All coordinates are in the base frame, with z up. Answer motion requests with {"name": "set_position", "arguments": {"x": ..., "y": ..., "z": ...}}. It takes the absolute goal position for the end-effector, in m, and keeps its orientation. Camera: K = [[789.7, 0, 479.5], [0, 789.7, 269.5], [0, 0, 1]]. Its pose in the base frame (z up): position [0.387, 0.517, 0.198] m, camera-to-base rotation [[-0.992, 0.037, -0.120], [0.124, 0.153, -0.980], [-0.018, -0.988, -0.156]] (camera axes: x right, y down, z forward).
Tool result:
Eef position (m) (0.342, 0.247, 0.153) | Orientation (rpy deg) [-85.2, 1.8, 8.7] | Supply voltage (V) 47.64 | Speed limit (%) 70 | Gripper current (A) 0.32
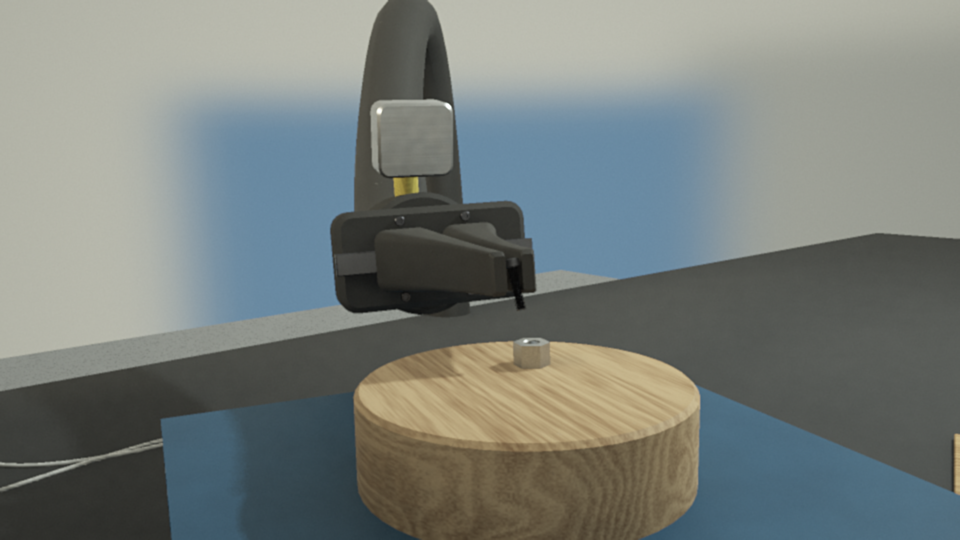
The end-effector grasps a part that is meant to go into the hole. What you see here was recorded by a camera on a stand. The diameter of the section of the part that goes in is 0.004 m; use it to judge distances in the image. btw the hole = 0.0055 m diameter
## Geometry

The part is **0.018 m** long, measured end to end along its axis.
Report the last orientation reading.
[-85.2, 1.8, 8.7]
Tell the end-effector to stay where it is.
{"name": "set_position", "arguments": {"x": 0.342, "y": 0.247, "z": 0.153}}
